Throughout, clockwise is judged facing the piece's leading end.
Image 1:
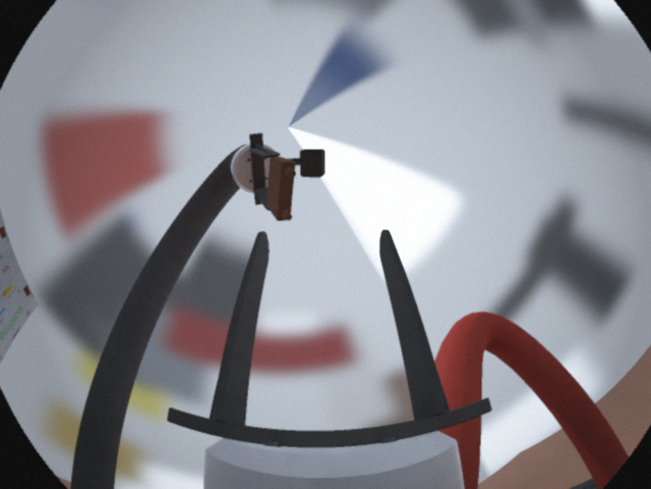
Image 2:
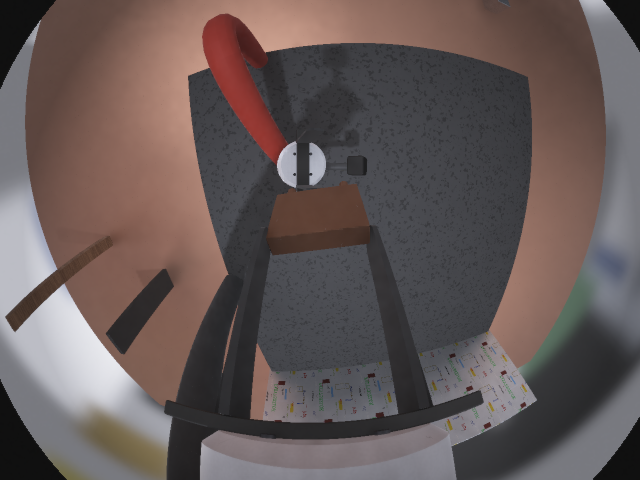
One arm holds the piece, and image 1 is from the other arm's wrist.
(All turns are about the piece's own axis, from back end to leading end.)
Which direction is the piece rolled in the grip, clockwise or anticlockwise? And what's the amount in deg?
8.2° clockwise
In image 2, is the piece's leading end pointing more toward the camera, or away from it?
away
